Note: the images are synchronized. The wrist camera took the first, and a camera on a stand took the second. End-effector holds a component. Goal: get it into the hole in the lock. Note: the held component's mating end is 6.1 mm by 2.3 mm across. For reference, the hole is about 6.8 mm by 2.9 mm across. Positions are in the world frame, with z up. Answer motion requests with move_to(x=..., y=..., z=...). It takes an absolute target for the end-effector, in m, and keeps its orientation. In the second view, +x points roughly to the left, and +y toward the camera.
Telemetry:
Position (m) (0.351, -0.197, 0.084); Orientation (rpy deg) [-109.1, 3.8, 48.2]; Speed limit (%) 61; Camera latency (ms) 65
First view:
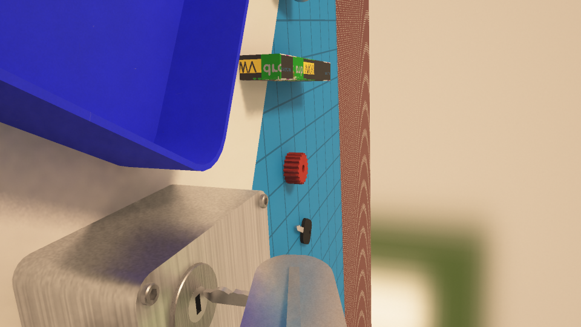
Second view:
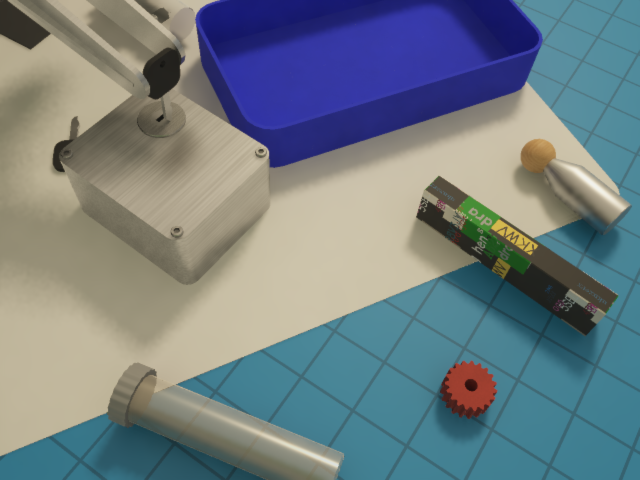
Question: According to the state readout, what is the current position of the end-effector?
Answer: (0.351, -0.197, 0.084)
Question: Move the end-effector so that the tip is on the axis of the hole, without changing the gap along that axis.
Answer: move_to(x=0.356, y=-0.199, z=0.084)
